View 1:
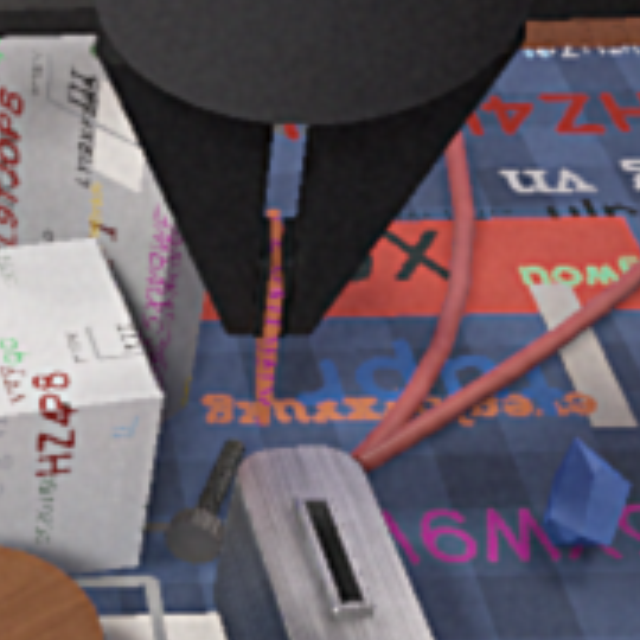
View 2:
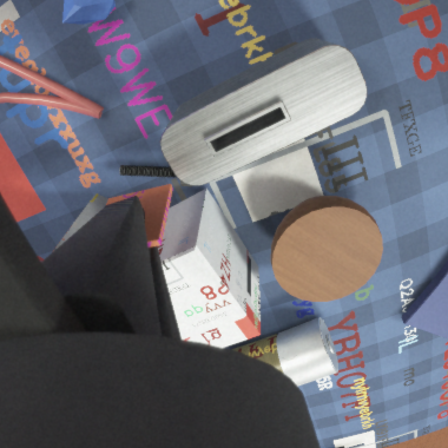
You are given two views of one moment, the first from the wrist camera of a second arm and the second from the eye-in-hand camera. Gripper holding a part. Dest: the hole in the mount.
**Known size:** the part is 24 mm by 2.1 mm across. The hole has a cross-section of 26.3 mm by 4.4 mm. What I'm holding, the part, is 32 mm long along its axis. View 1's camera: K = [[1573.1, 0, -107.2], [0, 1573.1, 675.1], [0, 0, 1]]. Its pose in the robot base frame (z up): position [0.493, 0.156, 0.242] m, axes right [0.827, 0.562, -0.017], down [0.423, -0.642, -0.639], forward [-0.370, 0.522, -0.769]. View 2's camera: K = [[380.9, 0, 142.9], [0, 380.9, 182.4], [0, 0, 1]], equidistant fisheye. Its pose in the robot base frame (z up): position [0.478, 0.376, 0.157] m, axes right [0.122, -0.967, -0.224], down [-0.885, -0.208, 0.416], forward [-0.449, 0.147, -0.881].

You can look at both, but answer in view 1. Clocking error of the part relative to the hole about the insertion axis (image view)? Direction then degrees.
CW 12.7 deg

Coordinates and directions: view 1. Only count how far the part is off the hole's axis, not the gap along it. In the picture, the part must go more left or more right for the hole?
More right

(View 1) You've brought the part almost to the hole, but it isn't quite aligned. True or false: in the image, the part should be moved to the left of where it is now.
False

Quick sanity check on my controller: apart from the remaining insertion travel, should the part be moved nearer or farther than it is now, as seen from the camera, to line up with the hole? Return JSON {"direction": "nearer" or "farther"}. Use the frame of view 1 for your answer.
{"direction": "nearer"}

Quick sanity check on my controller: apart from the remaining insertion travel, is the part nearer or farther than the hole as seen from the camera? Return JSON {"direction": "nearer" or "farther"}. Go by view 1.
{"direction": "farther"}

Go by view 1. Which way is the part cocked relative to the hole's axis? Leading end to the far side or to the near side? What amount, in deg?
far side, 2.6°

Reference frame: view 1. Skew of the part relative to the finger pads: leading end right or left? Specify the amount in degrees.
0.0°

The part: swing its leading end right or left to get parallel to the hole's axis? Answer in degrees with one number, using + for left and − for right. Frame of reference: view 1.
4.6

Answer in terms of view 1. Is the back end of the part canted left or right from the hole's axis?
left

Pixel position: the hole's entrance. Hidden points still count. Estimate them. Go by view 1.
(333, 549)

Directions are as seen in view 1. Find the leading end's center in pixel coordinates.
(261, 383)

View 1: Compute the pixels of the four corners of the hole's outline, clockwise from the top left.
(302, 500), (325, 498), (365, 601), (341, 603)

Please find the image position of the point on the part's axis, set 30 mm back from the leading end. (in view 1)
(274, 258)

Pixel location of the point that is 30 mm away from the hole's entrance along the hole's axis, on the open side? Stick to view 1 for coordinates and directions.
(368, 423)

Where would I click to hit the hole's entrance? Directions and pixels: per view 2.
(247, 129)

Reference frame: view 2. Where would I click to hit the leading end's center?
(140, 193)

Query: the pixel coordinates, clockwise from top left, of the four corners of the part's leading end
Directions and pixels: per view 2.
(109, 198), (171, 183), (172, 188), (111, 202)

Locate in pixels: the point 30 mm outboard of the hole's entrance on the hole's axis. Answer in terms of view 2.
(251, 164)

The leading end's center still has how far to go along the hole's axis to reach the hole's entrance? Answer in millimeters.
2.6 mm

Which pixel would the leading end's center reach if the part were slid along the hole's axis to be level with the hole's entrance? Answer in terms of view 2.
(141, 190)

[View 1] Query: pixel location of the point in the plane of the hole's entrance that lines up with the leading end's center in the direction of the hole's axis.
(259, 394)

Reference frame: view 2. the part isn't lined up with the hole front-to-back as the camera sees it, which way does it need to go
forward, toward the camera

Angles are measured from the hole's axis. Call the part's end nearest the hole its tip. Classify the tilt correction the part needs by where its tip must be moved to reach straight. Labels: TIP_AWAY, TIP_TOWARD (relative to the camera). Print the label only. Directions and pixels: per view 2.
TIP_AWAY

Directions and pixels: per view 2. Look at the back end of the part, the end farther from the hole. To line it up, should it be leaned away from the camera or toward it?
Toward it
